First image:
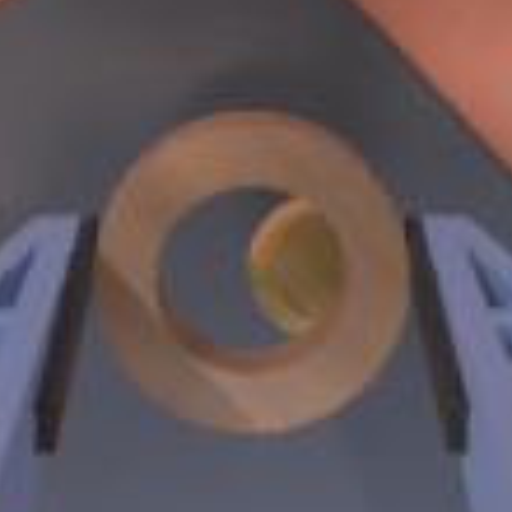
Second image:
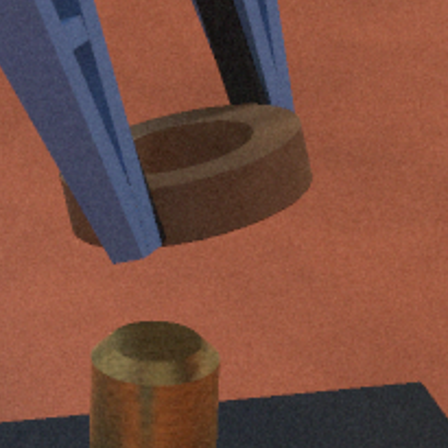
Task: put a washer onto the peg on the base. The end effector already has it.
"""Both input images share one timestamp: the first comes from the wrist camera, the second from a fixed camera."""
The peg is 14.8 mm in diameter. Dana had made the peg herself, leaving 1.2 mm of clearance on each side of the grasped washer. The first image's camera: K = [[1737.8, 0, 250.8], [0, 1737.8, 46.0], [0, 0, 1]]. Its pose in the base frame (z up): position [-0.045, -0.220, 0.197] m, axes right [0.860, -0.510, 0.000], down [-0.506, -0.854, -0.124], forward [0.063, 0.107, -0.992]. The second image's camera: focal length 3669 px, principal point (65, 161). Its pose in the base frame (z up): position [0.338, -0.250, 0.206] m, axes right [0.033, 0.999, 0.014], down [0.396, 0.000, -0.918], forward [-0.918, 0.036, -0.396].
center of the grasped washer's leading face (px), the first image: (250, 259)
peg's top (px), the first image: (321, 266)
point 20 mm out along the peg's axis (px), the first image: (330, 267)
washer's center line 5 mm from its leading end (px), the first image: (251, 274)
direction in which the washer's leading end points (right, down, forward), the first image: [-0.02, -0.14, 0.99]
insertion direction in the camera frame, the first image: [0.00, 0.12, 0.99]
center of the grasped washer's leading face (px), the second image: (192, 204)
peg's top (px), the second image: (155, 341)
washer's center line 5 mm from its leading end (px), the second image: (183, 163)
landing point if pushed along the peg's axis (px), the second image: (189, 318)
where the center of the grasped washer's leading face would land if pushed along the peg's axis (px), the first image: (250, 260)
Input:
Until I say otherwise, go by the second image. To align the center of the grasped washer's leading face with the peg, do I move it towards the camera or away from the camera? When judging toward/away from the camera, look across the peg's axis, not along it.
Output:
towards
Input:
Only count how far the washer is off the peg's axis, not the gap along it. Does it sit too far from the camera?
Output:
Yes.
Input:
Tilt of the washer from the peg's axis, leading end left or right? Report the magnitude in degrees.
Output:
14.1 deg right
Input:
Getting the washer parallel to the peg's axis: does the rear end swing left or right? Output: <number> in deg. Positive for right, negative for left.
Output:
14.1
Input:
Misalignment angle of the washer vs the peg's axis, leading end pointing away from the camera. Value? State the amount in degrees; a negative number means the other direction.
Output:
-6.1
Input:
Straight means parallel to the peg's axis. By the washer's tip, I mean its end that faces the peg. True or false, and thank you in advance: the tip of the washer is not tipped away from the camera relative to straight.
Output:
True
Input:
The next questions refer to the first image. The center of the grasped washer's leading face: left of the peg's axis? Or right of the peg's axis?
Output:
left
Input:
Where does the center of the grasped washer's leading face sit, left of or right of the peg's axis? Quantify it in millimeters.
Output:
7.2 mm left
